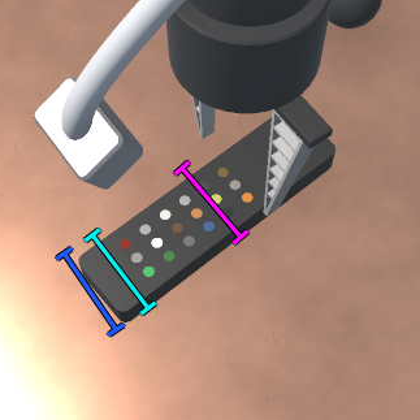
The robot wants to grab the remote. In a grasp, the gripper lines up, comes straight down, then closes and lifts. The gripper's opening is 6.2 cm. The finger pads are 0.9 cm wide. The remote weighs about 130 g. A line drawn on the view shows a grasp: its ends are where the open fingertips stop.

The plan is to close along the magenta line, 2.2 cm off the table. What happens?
The fingers miss it, and close on air.
